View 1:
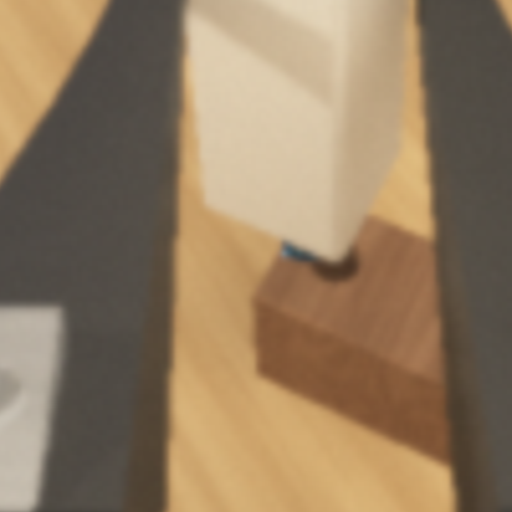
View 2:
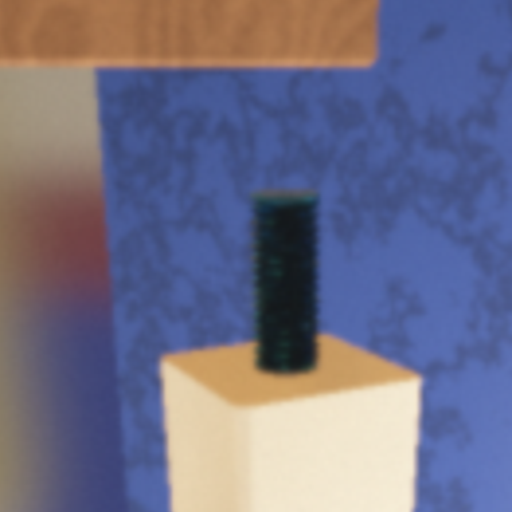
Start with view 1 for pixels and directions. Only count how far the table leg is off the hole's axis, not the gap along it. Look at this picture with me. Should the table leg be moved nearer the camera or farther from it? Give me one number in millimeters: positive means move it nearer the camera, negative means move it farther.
-4.3 mm
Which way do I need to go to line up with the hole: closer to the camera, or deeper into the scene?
Deeper into the scene.
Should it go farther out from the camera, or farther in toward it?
Farther out from the camera, 4.3 mm.
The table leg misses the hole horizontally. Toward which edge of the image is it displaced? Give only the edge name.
left
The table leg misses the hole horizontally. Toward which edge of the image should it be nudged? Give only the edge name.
right
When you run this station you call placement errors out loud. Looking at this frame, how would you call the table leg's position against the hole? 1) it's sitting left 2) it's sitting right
1
